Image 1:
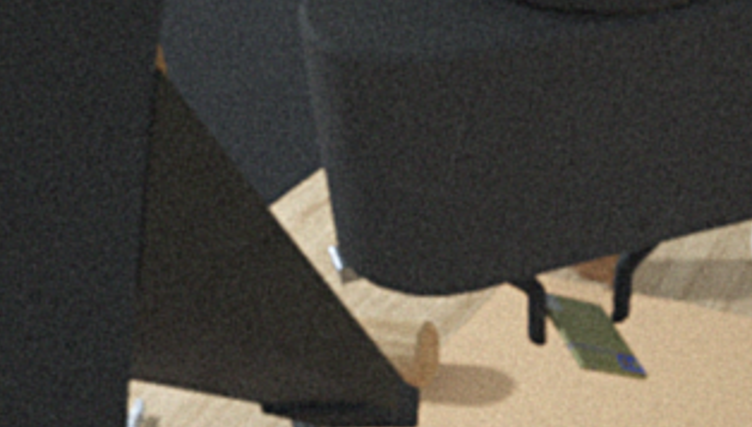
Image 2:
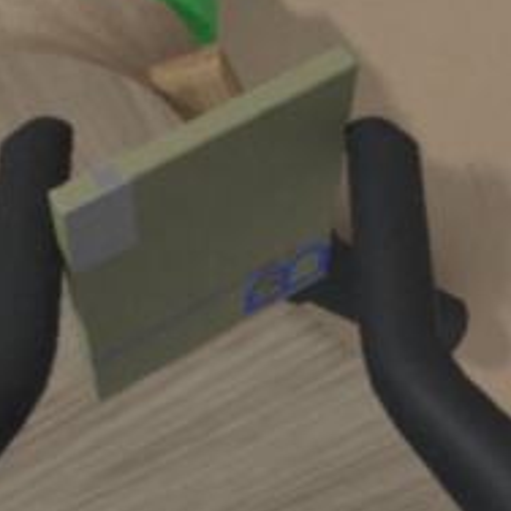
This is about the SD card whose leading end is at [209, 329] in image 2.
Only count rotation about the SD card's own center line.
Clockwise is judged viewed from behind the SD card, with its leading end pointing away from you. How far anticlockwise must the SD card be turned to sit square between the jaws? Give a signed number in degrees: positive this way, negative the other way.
-32

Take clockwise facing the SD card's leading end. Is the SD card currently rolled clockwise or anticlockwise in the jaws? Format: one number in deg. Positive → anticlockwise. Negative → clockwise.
-32

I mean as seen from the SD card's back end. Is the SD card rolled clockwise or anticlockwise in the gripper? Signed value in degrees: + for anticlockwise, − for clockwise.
32

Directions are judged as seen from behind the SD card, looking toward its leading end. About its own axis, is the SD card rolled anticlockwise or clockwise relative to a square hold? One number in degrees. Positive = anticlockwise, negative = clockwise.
32

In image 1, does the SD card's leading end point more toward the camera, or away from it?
toward
